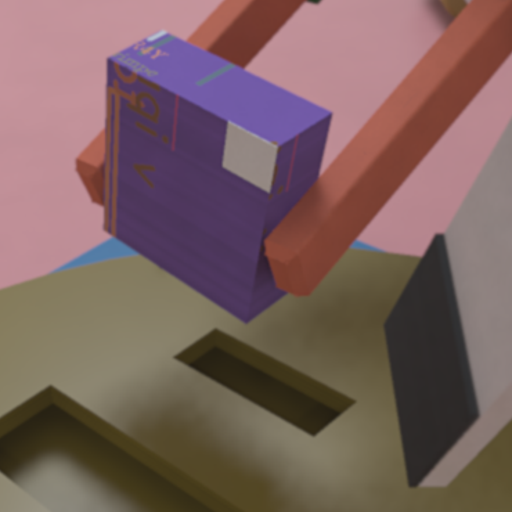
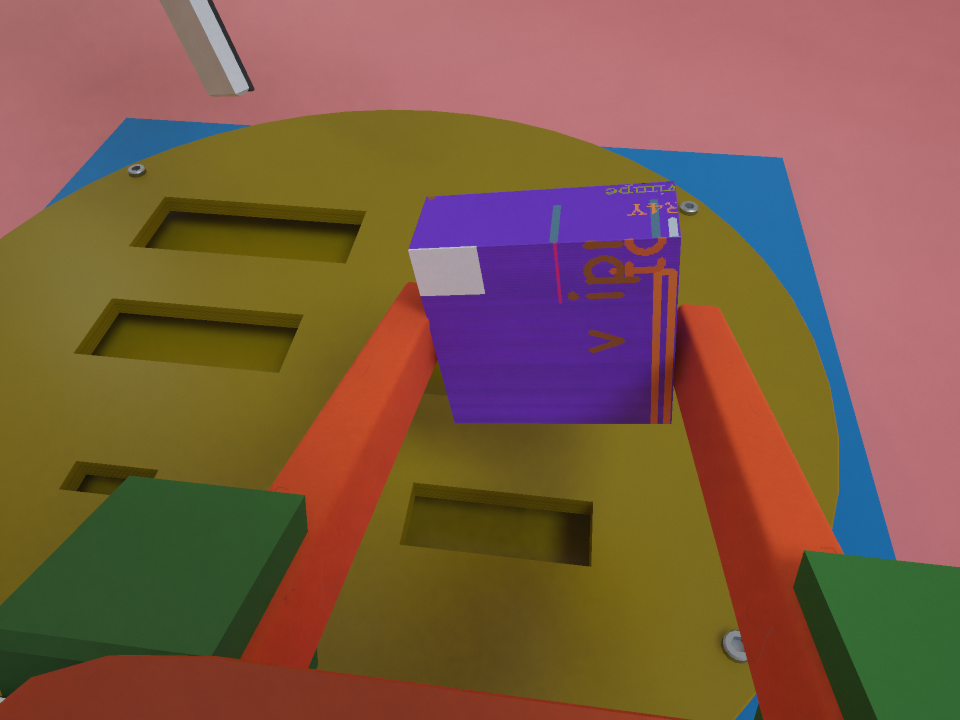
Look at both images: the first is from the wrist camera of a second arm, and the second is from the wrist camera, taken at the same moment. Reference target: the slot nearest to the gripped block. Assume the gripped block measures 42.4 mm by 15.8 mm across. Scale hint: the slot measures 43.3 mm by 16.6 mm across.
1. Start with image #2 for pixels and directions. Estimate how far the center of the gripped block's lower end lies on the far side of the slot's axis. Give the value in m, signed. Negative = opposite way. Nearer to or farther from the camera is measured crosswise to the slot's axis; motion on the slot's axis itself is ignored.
0.0107
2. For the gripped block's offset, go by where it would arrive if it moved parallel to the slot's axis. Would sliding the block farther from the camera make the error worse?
Yes
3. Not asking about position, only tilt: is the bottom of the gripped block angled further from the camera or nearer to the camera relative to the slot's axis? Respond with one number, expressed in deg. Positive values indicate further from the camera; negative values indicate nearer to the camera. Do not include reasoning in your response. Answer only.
-2.6
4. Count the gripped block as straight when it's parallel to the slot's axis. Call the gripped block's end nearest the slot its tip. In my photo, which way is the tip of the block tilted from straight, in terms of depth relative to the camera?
Toward the camera
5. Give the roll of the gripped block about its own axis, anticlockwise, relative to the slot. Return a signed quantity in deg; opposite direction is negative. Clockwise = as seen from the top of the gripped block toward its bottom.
0.0
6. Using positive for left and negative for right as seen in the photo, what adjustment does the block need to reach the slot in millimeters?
+11.8 mm
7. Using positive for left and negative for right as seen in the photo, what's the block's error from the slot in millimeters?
-11.8 mm
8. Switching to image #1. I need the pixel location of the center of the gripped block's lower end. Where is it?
(195, 259)
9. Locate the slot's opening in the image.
(261, 378)
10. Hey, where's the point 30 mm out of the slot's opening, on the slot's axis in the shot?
(267, 275)
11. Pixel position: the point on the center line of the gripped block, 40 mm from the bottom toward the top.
(213, 98)
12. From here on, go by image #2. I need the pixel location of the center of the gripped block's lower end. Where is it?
(562, 394)
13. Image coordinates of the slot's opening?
(498, 522)
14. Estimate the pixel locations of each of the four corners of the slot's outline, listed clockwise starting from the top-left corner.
(413, 482), (593, 501), (591, 566), (399, 544)
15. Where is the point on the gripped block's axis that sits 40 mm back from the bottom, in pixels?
(544, 231)
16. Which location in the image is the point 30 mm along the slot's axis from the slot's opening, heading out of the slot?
(499, 447)
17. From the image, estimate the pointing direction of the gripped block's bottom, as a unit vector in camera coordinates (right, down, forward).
[0.15, 0.71, 0.69]
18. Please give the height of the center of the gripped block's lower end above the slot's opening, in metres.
0.0350 m
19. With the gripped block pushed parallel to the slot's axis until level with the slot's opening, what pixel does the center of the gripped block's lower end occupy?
(551, 487)
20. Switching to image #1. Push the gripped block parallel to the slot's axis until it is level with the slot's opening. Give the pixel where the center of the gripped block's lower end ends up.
(195, 379)
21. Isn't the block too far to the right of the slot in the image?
No
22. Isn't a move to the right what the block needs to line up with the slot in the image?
Yes
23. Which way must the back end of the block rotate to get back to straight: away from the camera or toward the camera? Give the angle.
Away from the camera, 7.3°
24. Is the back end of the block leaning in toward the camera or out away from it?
toward
